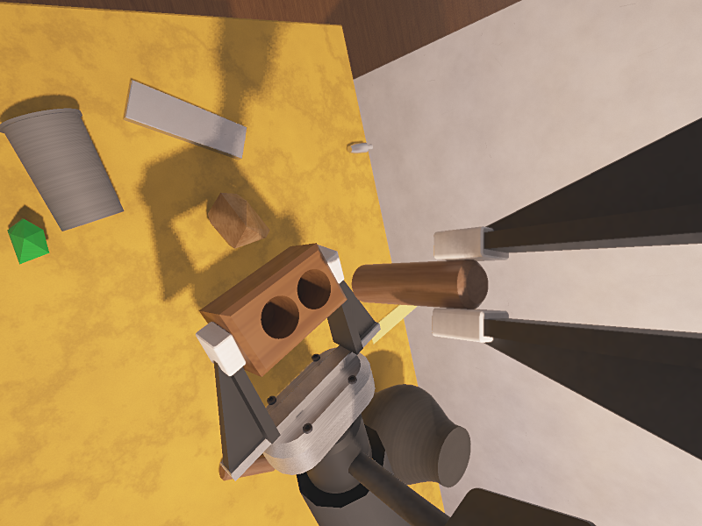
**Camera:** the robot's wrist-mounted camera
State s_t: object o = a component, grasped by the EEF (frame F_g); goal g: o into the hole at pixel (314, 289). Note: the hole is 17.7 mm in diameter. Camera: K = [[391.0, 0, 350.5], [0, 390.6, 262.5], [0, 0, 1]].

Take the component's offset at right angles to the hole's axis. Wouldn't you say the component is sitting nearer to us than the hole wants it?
No
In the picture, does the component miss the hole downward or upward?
It misses upward in the picture.
